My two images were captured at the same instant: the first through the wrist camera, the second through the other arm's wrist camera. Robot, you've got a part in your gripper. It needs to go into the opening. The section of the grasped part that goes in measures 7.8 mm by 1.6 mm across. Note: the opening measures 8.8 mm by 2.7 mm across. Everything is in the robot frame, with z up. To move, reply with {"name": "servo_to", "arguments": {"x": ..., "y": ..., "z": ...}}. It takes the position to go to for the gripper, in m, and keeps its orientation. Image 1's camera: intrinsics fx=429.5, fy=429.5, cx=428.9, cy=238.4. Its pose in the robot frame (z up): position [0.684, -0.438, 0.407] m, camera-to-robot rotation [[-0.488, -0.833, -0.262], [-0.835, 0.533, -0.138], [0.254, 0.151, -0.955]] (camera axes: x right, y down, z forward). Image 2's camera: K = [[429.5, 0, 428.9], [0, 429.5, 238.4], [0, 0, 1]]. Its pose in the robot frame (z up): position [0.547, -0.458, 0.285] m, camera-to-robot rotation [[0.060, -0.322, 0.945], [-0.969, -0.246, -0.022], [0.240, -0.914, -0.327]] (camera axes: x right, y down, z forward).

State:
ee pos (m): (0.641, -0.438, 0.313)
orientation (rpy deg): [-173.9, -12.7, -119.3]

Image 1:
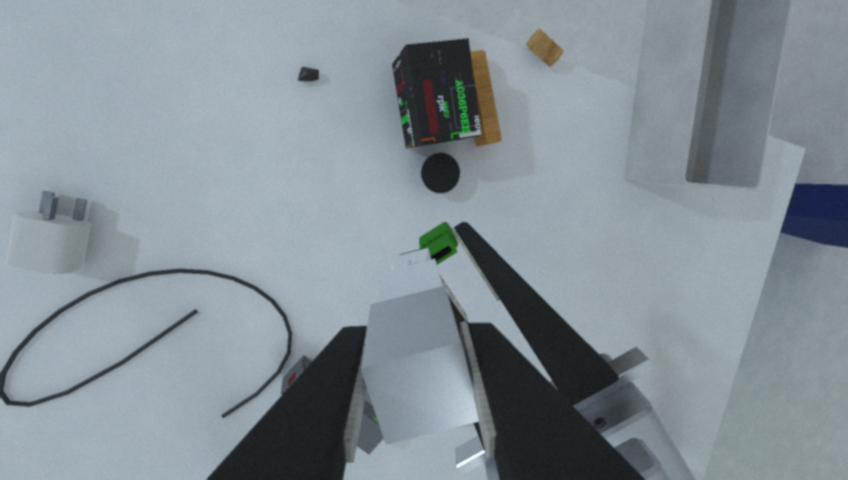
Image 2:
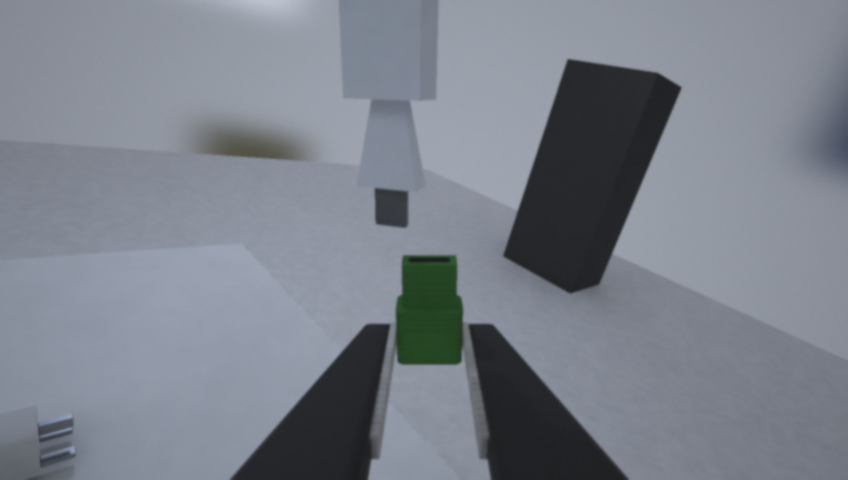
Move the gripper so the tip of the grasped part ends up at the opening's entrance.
{"name": "servo_to", "arguments": {"x": 0.633, "y": -0.448, "z": 0.310}}

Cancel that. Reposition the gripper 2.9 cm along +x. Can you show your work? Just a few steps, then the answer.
Now at (0.641, -0.438, 0.313)
Move by (0.029, 0.000, 0.000)
x: 0.641 + 0.029 = 0.670
y: -0.438 + 0.000 = -0.438
z: 0.313 + 0.000 = 0.313
Answer: {"name": "servo_to", "arguments": {"x": 0.670, "y": -0.438, "z": 0.313}}
